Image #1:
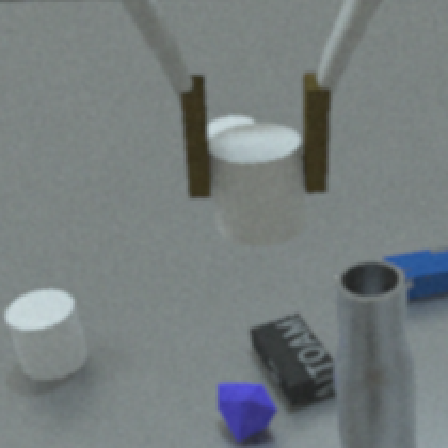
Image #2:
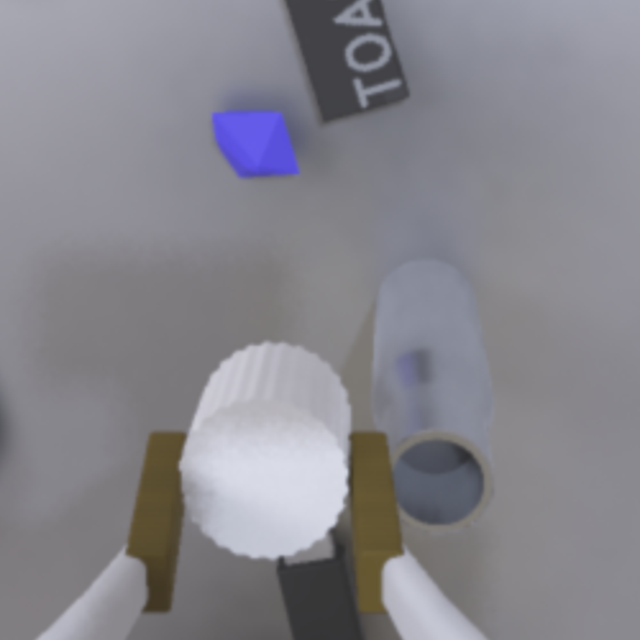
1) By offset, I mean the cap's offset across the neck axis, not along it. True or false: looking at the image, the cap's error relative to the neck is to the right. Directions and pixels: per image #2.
False
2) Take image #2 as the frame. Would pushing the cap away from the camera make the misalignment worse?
No
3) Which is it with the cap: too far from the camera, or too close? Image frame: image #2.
Too close to the camera, 15.3 mm.
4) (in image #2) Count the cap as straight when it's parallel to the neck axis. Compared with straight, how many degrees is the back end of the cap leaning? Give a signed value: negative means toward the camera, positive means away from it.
-3°
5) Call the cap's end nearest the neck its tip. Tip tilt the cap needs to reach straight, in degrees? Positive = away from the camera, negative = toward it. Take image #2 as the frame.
-3°
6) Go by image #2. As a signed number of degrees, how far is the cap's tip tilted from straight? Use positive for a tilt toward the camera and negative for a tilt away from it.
-3°
